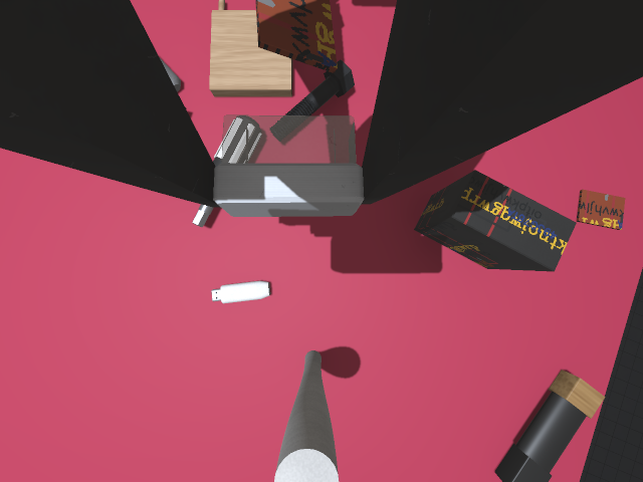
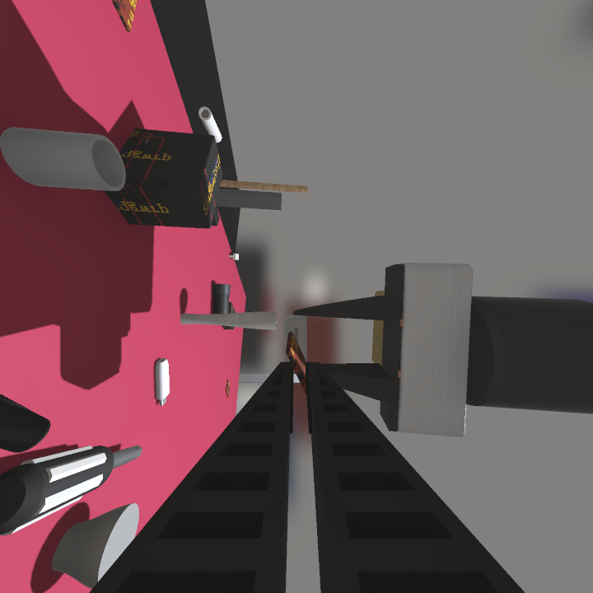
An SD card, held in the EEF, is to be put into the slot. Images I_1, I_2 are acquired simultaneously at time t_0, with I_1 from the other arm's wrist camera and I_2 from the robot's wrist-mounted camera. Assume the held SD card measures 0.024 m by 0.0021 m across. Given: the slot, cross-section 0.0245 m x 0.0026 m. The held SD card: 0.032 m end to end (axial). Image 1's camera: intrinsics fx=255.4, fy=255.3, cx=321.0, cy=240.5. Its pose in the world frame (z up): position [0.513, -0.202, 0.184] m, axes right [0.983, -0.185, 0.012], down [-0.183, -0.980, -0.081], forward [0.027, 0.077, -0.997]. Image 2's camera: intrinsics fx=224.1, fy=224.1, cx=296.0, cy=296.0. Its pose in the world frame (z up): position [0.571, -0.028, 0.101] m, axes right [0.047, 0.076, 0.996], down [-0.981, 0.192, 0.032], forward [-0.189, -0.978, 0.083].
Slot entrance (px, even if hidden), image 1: (291, 128)
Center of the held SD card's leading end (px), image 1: (300, 59)
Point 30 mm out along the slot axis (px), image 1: (290, 38)
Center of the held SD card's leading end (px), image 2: (299, 351)
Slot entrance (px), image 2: (295, 346)
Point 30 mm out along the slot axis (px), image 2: (295, 361)
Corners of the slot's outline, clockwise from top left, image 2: (293, 327), (298, 327), (298, 365), (293, 365)
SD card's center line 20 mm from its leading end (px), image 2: (299, 365)
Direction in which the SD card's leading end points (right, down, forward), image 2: [0.00, -0.10, 1.00]
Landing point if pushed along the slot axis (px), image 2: (298, 342)
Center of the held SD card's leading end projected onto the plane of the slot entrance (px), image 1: (301, 124)
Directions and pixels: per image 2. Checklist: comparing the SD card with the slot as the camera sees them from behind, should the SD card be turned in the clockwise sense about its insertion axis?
Yes
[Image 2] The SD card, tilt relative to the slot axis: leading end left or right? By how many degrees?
0.1 degrees right
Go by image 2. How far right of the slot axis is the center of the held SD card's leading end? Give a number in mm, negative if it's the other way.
1.9
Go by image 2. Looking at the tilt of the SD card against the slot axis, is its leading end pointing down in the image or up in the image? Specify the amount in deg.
4.0 degrees up
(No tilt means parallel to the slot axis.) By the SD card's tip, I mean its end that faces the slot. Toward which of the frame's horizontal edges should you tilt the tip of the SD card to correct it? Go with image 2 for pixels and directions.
Toward the bottom edge
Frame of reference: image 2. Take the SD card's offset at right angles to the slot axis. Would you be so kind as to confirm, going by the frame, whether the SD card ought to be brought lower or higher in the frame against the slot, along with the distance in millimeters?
Lower, 2.9 mm
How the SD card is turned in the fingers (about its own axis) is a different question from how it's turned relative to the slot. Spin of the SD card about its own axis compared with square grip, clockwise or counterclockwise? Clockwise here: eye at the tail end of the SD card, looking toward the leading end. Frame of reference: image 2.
Counterclockwise
